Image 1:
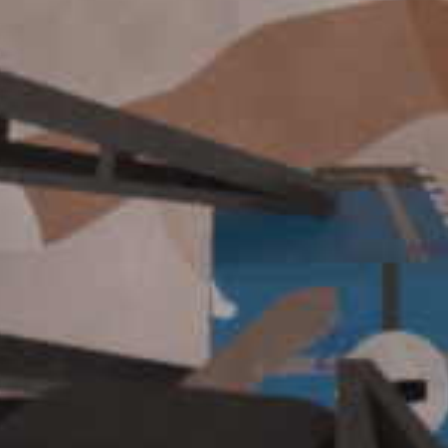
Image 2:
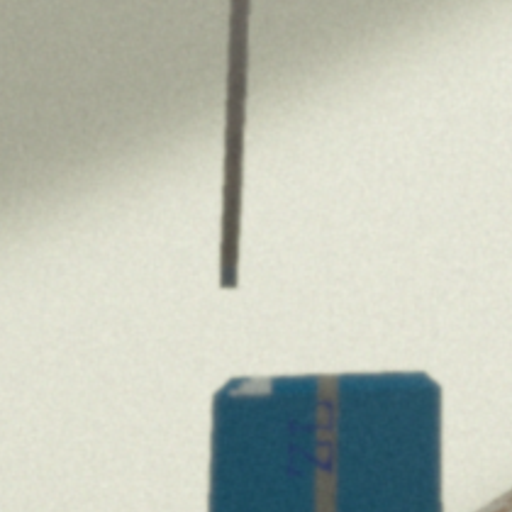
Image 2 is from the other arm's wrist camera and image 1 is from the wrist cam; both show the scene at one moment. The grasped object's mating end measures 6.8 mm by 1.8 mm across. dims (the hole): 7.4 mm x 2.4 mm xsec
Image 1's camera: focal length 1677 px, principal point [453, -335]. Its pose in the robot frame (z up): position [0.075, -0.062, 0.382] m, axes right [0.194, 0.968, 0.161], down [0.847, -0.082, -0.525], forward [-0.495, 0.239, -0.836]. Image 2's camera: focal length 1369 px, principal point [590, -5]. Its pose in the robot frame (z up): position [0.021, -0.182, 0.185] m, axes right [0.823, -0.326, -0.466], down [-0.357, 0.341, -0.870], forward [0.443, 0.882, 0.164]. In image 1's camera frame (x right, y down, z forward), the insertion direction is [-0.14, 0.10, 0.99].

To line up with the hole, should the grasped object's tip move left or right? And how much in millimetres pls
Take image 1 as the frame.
4.1 mm right

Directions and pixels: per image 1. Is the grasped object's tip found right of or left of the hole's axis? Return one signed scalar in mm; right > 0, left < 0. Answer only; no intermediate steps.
-4.1

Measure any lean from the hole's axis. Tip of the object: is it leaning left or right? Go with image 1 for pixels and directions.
Right.

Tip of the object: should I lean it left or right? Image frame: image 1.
Left.

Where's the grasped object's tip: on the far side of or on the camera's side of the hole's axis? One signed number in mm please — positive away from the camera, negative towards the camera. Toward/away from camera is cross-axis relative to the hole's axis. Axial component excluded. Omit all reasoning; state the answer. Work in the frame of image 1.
-14.5

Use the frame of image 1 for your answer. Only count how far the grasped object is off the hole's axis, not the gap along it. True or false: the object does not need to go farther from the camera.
False
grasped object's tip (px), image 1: [325, 296]
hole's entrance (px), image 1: [393, 391]
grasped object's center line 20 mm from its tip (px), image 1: [259, 357]
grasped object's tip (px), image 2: [228, 286]
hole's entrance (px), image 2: [350, 372]
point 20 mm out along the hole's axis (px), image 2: [353, 185]
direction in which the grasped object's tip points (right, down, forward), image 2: [-0.07, 0.99, 0.10]
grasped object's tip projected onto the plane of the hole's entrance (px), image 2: [225, 376]
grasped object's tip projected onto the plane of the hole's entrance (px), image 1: [320, 274]
